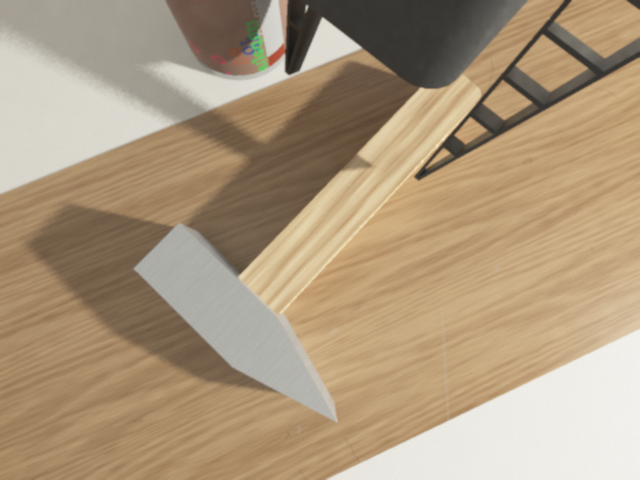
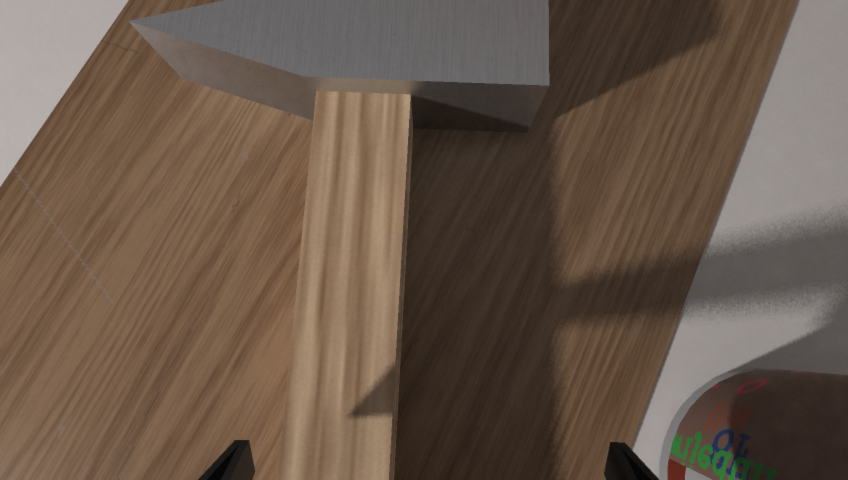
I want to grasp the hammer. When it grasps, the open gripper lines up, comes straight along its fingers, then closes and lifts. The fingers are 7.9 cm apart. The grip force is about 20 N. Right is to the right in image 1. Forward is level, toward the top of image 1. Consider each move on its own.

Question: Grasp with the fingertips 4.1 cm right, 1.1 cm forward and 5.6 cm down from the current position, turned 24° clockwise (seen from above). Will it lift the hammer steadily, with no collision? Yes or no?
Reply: No

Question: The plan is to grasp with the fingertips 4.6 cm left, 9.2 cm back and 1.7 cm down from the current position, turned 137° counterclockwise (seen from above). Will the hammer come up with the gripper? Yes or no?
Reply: No

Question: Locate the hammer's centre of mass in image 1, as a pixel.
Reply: (245, 301)
